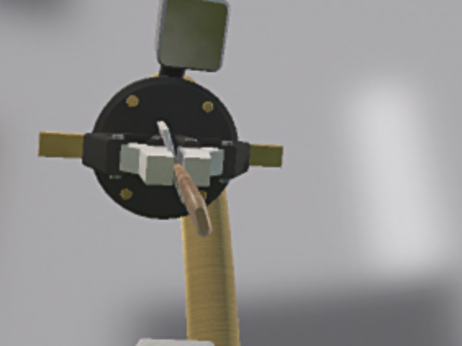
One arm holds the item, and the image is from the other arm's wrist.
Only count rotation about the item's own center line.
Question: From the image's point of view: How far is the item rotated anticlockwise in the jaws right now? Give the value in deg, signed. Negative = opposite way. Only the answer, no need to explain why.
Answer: 19
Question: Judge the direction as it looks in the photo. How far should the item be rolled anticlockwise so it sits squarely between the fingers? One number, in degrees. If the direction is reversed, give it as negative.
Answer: -19
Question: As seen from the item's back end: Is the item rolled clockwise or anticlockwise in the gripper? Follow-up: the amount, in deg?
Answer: clockwise, 19°
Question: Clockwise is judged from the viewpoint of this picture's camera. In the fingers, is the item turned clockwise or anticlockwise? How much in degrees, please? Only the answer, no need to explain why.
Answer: anticlockwise, 19°
